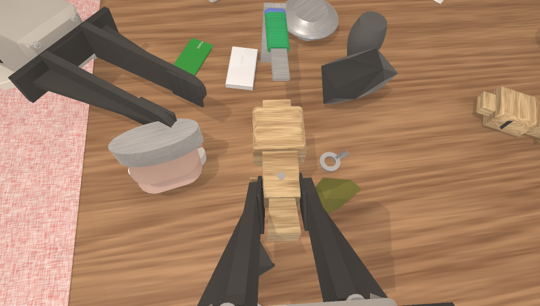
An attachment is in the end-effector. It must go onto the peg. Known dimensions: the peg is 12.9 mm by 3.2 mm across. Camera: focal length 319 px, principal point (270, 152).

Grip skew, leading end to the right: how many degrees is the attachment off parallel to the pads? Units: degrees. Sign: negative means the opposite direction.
1
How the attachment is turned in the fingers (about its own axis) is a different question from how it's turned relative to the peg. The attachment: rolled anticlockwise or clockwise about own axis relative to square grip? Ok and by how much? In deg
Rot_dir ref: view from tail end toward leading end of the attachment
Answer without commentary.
4 degrees clockwise
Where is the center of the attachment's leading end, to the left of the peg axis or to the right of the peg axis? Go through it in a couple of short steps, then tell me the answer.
Leading end at (276, 103), peg at (281, 79)
Gap along the axis ≈ 21.5 mm
Pushed straight on, it lands at (274, 79)
Its miss has a component of 6.9 px to the left
Scale that way ≈ 1.37 px/mm
Offset = 6.9 / 1.37 = 5.0 mm
So: Left
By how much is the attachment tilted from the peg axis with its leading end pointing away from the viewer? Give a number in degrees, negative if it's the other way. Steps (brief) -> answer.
If it were straight, the attachment would be seen about 55° from end-on
It's seen about 53° from end-on
Its tail end leans 55 - 53 = 2° toward the viewer, so its leading end points away from the viewer
So: 2
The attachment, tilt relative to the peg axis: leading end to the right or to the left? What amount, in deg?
1 degree right
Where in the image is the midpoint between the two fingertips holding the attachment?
(281, 191)
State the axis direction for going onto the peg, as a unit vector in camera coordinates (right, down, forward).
[-0.06, -0.90, 0.44]
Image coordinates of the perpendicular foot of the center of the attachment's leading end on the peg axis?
(283, 103)
